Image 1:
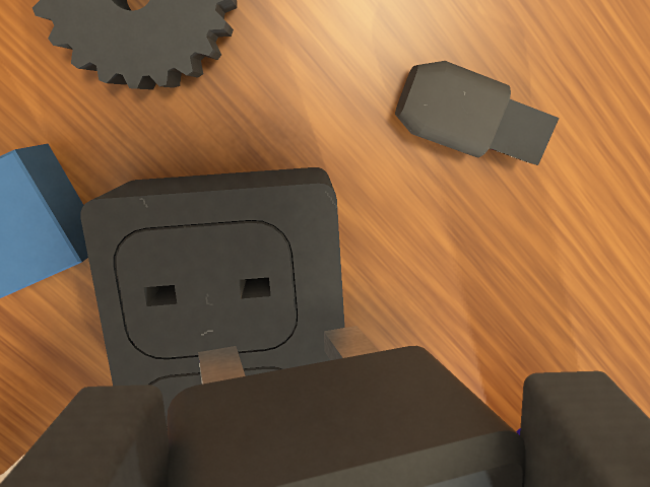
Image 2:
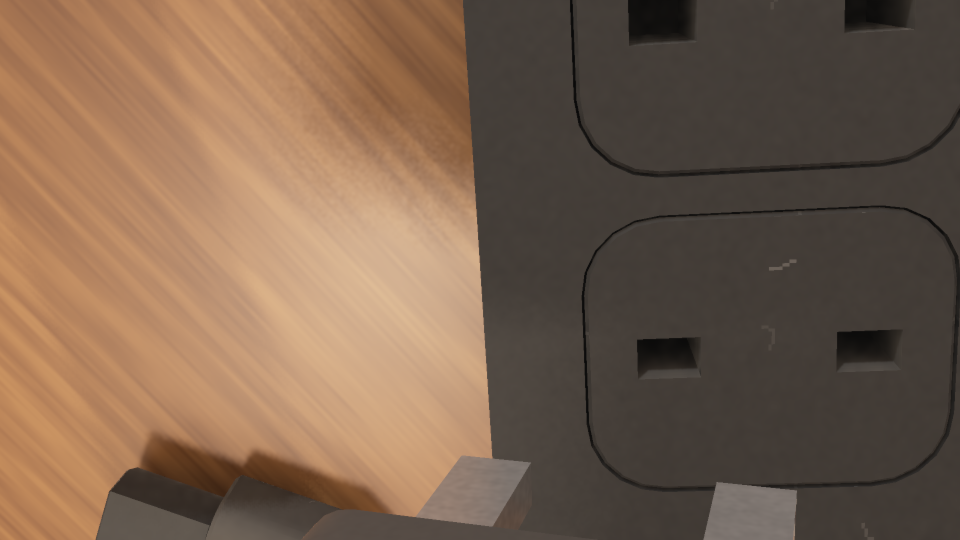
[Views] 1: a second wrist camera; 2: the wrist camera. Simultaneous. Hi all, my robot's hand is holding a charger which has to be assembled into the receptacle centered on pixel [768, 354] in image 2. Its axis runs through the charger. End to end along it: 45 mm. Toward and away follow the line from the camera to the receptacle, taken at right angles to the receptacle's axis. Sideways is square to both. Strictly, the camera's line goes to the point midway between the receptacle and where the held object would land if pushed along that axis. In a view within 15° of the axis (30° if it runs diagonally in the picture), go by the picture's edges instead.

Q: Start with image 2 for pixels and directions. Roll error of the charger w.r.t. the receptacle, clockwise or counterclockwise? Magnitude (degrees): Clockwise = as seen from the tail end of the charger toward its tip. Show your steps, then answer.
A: Across its tip, its midline runs from [464, 473] to [796, 510]
Matched to the receptacle, that would run from [464, 477] to [796, 505]
So it's rolled about 2° clockwise
So: Clockwise, 2 degrees

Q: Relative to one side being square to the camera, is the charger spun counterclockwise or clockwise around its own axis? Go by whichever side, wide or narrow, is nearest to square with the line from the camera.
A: Counterclockwise

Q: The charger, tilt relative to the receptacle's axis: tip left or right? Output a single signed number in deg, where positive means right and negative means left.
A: +13
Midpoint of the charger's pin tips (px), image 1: [281, 347]
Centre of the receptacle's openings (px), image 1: [207, 291]
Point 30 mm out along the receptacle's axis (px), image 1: [179, 351]
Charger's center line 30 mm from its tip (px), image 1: [331, 450]
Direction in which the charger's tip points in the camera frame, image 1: [-0.30, -0.23, 0.93]
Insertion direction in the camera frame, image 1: [-0.07, -0.25, 0.97]
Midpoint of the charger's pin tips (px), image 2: [622, 491]
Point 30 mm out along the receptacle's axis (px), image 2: [835, 473]
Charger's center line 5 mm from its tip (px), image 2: [611, 519]
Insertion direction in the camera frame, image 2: [0.06, -0.26, 0.96]
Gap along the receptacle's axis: 32.0 mm
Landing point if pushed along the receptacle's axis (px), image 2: [605, 361]
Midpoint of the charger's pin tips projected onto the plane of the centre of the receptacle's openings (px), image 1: [285, 285]

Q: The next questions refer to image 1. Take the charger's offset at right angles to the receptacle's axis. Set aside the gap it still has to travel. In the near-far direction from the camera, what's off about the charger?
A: It's too near the camera.

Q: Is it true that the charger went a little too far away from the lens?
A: No

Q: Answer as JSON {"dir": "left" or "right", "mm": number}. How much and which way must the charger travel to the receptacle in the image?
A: {"dir": "left", "mm": 17.0}
